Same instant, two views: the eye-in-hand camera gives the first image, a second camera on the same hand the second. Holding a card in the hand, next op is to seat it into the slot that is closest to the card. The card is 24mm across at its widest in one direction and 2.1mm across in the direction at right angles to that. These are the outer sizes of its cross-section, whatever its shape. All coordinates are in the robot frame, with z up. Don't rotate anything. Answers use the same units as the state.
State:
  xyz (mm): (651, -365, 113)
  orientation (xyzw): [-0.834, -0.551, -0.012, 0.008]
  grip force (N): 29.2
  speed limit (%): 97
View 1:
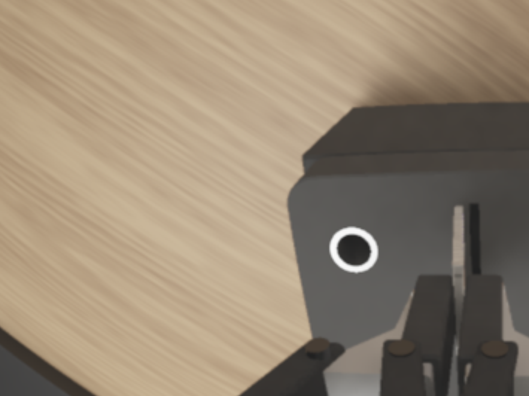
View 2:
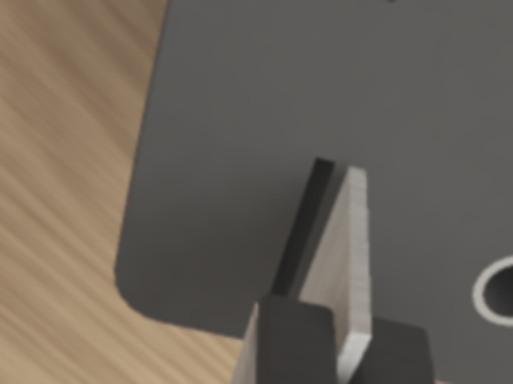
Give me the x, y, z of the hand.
(651, -365, 113)
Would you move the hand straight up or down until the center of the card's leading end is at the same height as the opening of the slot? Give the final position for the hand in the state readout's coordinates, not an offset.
(651, -365, 113)
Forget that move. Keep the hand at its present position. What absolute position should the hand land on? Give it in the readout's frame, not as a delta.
(651, -365, 113)
